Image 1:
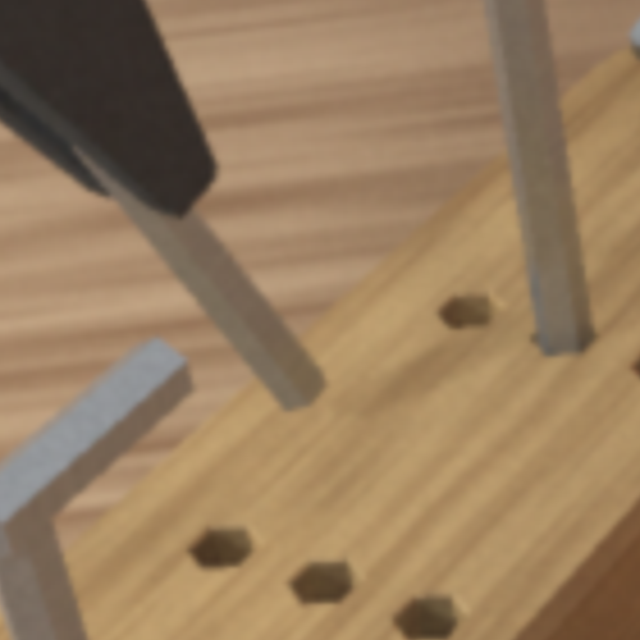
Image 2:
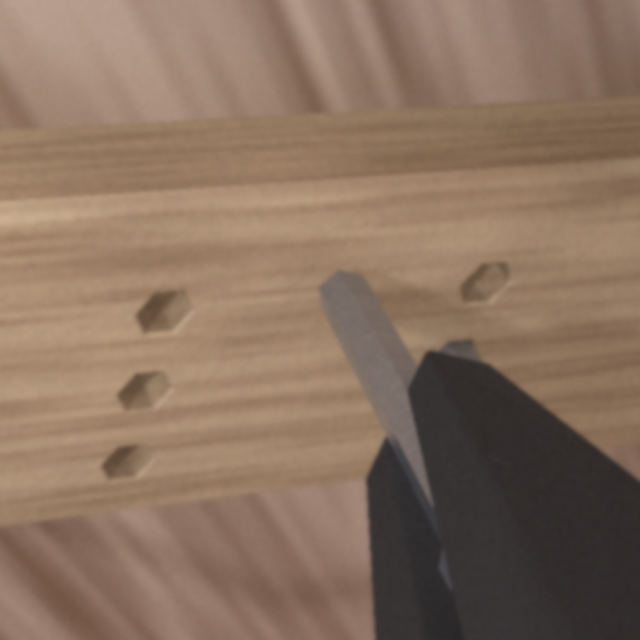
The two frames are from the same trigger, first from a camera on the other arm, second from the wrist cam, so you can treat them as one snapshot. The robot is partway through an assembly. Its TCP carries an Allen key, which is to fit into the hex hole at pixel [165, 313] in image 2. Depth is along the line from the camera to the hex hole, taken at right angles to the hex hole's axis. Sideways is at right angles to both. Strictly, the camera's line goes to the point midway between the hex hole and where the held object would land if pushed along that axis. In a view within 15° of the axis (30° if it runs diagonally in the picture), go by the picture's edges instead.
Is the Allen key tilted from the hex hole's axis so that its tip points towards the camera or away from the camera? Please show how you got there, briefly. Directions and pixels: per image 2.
If it were straight, the Allen key would be seen about 49° from end-on
It's seen about 28° from end-on
Its back end leans 49 - 28 = 21° towards the camera, so its tip points away from the camera
So: away
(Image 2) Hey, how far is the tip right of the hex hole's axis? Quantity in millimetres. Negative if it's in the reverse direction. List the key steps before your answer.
Tip at [342, 291], hex hole at [165, 313]
Gap along the axis ≈ 2.7 mm
Pushed straight in, it lands at [328, 271]
Its miss has a component of 160.7 px right
Scale that way ≈ 11.82 px/mm
Offset = 160.7 / 11.82 = 13.6 mm
So: 13.6
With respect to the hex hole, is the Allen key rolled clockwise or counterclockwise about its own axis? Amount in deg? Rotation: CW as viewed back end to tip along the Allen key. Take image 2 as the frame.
clockwise, 10°
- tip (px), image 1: [305, 392]
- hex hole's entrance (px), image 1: [224, 545]
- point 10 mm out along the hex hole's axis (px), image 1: [196, 437]
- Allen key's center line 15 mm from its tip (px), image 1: [199, 259]
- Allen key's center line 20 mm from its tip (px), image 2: [404, 404]
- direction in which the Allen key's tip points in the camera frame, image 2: [0.00, -0.50, 0.87]
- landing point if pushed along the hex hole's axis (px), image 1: [311, 420]
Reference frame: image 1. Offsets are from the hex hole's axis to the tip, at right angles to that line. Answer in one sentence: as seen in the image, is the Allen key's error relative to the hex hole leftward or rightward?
Its error is rightward.
